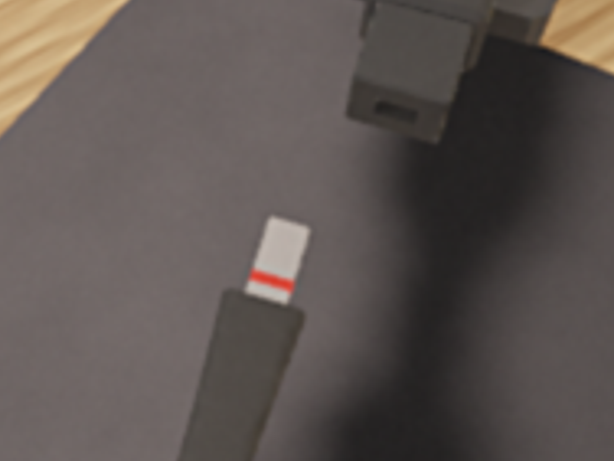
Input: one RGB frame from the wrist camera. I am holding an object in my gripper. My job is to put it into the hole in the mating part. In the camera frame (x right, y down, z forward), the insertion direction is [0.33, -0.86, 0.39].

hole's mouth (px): [395, 111]
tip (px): [289, 227]
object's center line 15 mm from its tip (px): [250, 349]
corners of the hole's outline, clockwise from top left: [375, 99], [418, 110], [414, 124], [372, 112]
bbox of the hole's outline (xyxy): [372, 99, 418, 124]
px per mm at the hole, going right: 8.8
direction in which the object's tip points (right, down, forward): [0.31, -0.86, 0.41]
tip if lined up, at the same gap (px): [349, 254]
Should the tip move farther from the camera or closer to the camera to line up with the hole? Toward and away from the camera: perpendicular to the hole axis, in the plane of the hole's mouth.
farther
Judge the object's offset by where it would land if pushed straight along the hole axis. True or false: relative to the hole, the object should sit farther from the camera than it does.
True
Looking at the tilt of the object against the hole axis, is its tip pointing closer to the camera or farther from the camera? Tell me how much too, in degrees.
1 deg farther
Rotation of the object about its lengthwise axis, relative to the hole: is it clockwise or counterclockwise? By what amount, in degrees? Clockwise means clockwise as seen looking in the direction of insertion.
Hard to tell from this view: probably between 13 deg clockwise and 24 deg counterclockwise. I'd look again from closer, or from another side.
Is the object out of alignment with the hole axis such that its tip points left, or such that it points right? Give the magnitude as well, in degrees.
1 deg left
